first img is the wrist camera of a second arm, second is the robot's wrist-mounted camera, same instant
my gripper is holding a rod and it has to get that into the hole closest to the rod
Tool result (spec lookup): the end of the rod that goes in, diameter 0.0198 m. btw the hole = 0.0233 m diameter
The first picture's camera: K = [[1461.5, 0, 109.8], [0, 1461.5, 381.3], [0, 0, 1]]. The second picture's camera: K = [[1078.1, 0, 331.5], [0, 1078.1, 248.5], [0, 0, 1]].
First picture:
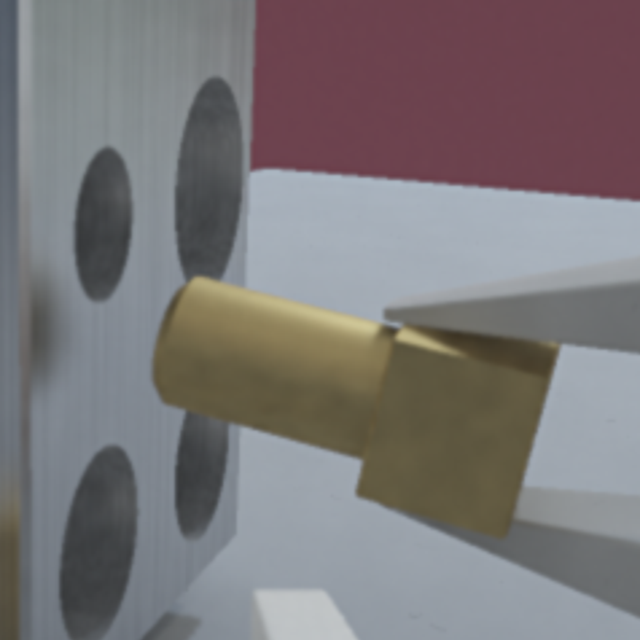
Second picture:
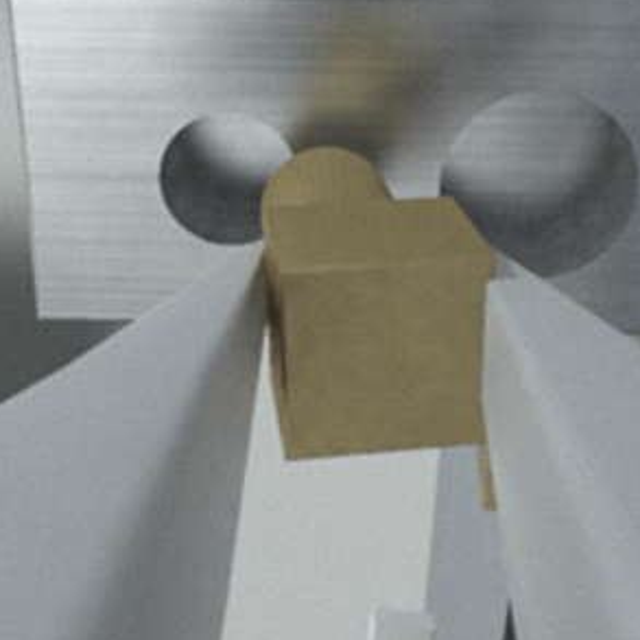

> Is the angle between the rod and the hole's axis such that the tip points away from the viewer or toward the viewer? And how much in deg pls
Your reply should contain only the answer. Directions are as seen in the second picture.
away, 4°
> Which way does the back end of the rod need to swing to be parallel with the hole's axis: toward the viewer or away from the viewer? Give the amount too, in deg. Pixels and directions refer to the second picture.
away, 4°
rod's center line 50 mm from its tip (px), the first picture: (505,427)
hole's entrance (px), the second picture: (228,181)
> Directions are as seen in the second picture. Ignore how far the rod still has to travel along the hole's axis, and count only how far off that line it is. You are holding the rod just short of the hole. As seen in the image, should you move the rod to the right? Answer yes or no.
No
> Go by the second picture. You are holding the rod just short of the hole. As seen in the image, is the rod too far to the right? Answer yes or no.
Yes
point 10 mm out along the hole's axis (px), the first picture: (167,230)
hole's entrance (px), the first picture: (104,225)
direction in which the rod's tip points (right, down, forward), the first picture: [-0.92, -0.26, 0.28]
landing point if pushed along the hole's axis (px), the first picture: (103,330)
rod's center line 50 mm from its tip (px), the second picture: (381,345)
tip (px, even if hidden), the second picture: (323,205)
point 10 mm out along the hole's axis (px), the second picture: (221,201)
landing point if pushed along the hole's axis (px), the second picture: (326,182)
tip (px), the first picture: (170,337)
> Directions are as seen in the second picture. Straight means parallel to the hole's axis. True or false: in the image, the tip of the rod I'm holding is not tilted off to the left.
False
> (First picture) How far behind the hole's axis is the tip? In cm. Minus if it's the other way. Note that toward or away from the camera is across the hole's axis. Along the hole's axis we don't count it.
0.33
